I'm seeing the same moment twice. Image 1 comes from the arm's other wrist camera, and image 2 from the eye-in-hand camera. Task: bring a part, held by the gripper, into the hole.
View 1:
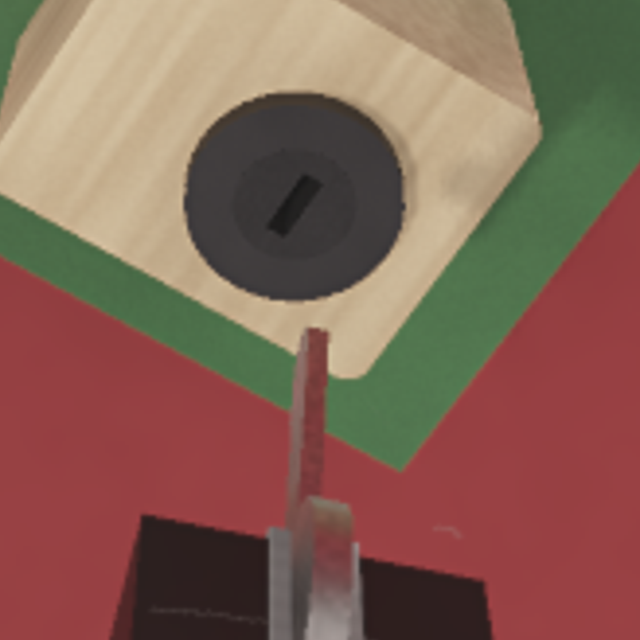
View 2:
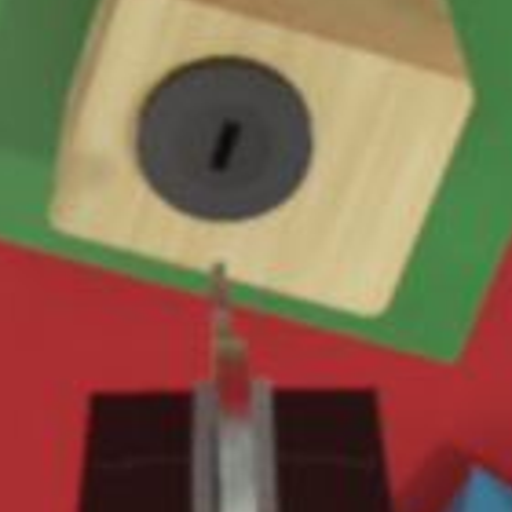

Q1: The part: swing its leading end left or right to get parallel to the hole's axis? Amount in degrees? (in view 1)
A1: left, 3.3 degrees

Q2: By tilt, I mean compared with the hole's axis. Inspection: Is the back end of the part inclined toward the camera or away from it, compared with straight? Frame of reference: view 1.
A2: The back end is inclined 4.8° away from the camera.

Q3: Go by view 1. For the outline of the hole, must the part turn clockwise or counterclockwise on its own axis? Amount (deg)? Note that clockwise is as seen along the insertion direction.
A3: clockwise, 19.0 degrees

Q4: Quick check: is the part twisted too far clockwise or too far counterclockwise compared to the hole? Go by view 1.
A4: counterclockwise

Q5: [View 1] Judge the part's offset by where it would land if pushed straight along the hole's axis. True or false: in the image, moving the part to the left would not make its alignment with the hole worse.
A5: True
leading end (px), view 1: [311, 338]
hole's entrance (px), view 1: [294, 205]
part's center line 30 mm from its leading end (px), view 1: [297, 568]
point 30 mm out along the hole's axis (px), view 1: [298, 363]
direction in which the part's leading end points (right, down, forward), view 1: [0.05, -0.42, 0.91]
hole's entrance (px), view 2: [224, 146]
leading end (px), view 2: [217, 270]
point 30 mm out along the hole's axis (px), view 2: [226, 278]
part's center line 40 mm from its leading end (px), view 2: [232, 477]
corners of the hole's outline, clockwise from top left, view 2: [225, 119], [242, 124], [224, 173], [207, 168]
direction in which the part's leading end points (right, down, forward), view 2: [-0.04, -0.25, 0.97]
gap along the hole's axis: 0.0269 m
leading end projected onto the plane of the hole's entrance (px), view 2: [217, 153]
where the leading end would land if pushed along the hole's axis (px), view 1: [305, 199]

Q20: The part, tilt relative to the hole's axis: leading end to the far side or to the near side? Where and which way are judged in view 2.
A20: far side

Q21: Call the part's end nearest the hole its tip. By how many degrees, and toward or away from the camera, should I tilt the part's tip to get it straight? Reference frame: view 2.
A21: 5.5 degrees, toward the camera.
